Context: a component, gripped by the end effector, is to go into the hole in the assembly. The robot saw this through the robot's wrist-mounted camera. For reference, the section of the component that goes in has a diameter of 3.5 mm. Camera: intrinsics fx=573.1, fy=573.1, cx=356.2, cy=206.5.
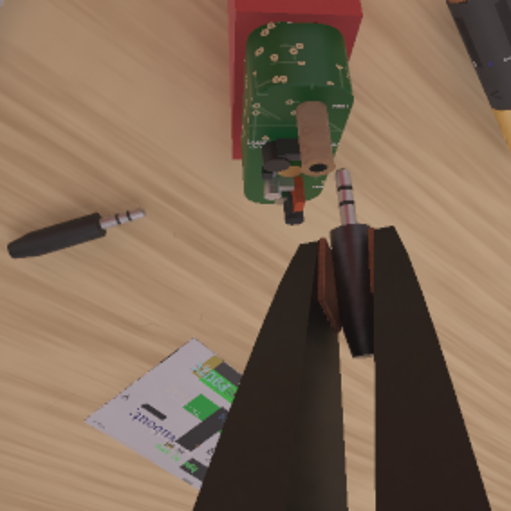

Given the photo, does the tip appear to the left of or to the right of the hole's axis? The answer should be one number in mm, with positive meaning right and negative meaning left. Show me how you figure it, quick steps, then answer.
Tip at (342, 170), hole at (318, 167)
Gap along the axis ≈ 1.2 mm
Pushed straight in, it lands at (341, 165)
Its miss has a component of 23.2 px right
Scale that way ≈ 4.56 px/mm
Offset = 23.2 / 4.56 = 5.1 mm
So: 5.1
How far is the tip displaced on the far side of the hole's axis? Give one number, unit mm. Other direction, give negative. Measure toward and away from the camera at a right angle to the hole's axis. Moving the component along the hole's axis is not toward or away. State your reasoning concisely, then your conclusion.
Tip at (342, 170), hole at (318, 167)
Gap along the axis ≈ 1.2 mm
Pushed straight in, it lands at (341, 165)
Its miss has a component of 1.1 px to the far side
Scale that way ≈ 2.03 px/mm
Offset = 1.1 / 2.03 = 0.5 mm
So: 0.5
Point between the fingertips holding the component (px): (353, 249)
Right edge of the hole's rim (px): (327, 166)
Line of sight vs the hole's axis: 64°
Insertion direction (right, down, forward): [-0.14, -0.92, 0.38]
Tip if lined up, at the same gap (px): (318, 172)
